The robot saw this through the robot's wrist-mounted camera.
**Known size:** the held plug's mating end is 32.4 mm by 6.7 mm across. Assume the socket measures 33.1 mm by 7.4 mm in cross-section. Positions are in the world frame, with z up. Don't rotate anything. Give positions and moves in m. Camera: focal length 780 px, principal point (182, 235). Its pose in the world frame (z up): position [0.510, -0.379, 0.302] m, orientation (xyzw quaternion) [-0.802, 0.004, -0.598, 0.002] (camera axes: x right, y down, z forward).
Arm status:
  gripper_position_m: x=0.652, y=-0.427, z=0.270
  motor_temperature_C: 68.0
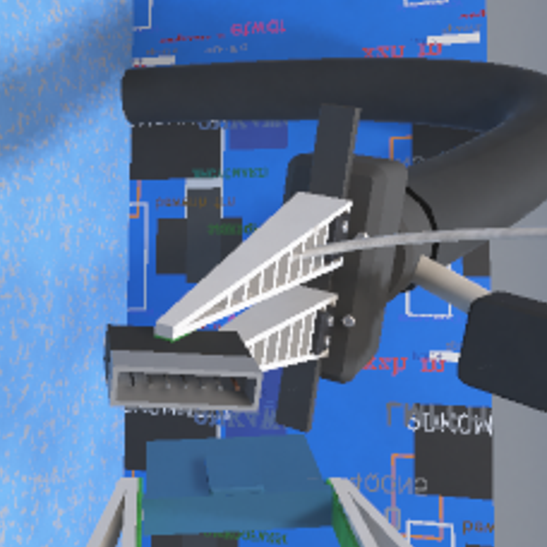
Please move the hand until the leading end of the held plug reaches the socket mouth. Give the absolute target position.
x=0.671, y=-0.418, z=0.256
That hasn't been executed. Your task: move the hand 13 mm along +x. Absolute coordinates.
x=0.665, y=-0.427, z=0.270
